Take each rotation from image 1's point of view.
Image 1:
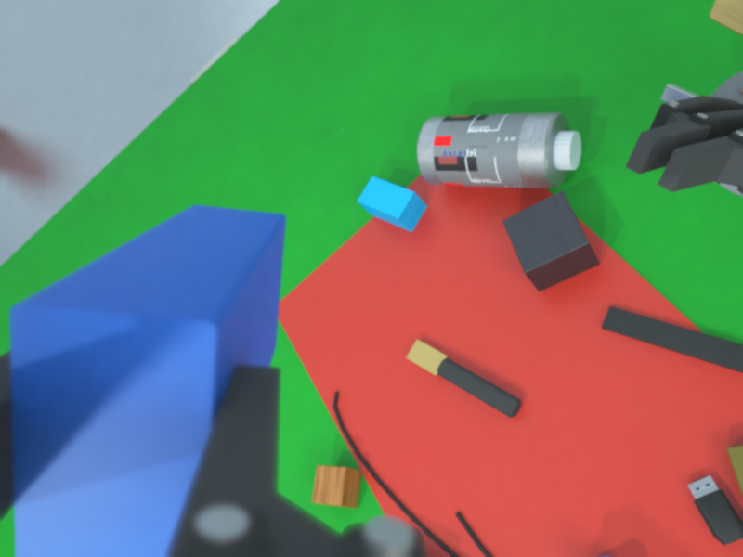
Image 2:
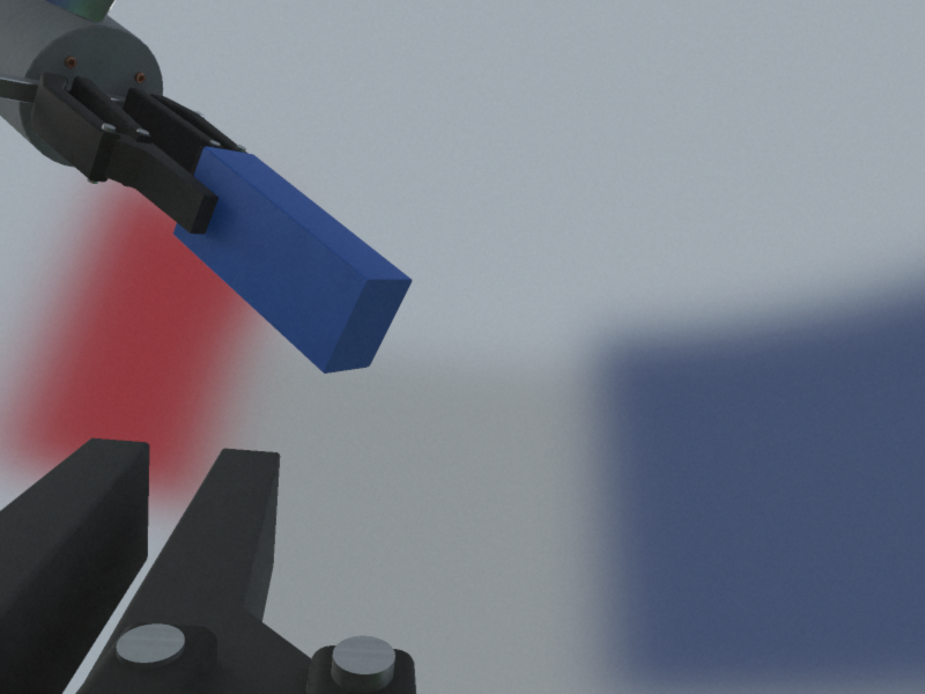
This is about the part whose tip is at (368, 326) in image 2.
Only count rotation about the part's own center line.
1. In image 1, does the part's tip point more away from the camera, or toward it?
Away
